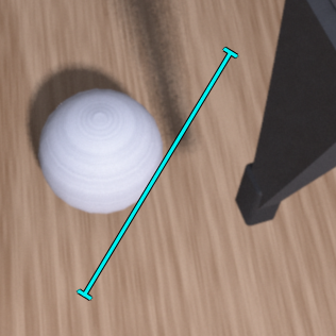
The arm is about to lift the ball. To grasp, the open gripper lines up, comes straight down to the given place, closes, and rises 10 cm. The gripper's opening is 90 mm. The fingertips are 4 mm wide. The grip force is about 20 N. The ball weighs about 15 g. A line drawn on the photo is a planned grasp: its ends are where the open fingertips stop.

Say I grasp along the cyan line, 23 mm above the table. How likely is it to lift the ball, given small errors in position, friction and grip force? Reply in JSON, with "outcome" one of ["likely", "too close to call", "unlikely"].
{"outcome": "unlikely"}
